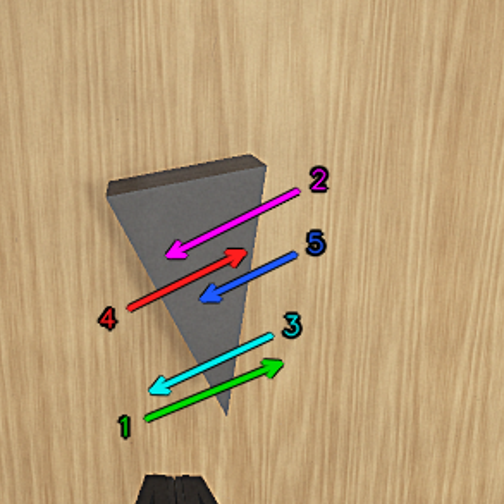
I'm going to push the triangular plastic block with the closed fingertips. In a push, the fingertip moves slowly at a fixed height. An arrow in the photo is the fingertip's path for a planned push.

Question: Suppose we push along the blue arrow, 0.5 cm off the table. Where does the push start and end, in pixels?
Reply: From (294, 254) to (203, 298)

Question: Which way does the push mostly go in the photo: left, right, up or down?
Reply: left

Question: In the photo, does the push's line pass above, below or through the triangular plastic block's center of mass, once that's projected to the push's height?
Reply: Below it

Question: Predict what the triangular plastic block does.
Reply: It slides, and turns clockwise by about 30° (seen from above).
